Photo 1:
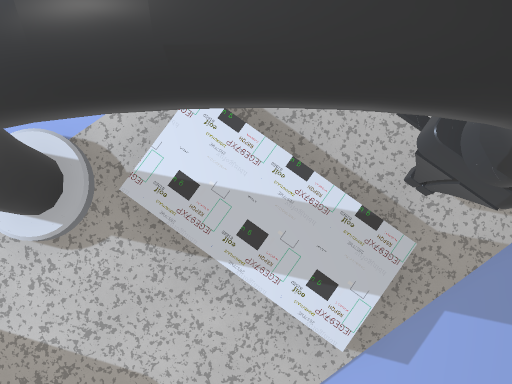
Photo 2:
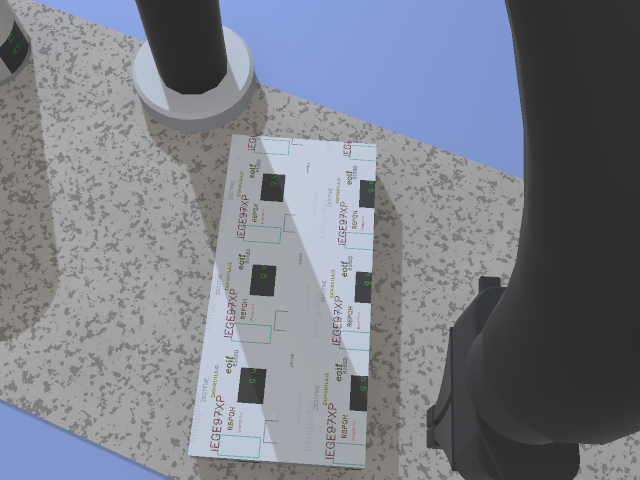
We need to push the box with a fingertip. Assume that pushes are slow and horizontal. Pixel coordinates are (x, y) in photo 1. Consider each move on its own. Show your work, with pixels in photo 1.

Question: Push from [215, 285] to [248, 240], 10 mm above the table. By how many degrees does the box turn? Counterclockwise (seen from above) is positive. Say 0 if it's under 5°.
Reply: Center of mass: [267, 217]
Looking along the push, its line passes 2 mm left of the center of mass.
That leaves almost no lever to turn it.
Answer: 0

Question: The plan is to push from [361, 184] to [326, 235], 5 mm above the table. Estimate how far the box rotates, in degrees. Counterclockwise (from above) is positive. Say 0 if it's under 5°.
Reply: Center of mass: [267, 217]
Looking along the push, its line passes 47 mm left of the center of mass.
Pushing on the left turns it clockwise.
Answer: -16

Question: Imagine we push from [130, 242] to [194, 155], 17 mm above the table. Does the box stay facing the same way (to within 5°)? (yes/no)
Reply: Center of mass: [267, 217]
Looking along the push, its line passes 76 mm left of the center of mass.
Pushing on the left turns it clockwise.
Answer: no

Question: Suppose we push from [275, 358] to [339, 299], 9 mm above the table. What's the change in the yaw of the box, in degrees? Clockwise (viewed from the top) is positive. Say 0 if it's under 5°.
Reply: Center of mass: [267, 217]
Looking along the push, its line passes 86 mm right of the center of mass.
Pushing on the right turns it counterclockwise.
Answer: -15

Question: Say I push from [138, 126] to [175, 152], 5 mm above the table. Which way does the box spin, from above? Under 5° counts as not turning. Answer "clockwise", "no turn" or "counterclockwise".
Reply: Center of mass: [267, 217]
The line of the push goes through the center of mass.
That leaves almost no lever to turn it.
Answer: no turn

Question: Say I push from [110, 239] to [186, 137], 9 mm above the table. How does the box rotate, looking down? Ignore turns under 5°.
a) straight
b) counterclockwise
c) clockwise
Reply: Center of mass: [267, 217]
Looking along the push, its line passes 91 mm left of the center of mass.
Pushing on the left turns it clockwise.
Answer: c

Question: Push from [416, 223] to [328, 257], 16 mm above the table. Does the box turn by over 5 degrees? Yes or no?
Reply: Center of mass: [267, 217]
Looking along the push, its line passes 47 mm left of the center of mass.
Pushing on the left turns it clockwise.
Answer: Yes

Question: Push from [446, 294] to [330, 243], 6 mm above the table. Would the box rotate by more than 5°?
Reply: Center of mass: [267, 217]
Looking along the push, its line passes 2 mm right of the center of mass.
That leaves almost no lever to turn it.
Answer: No
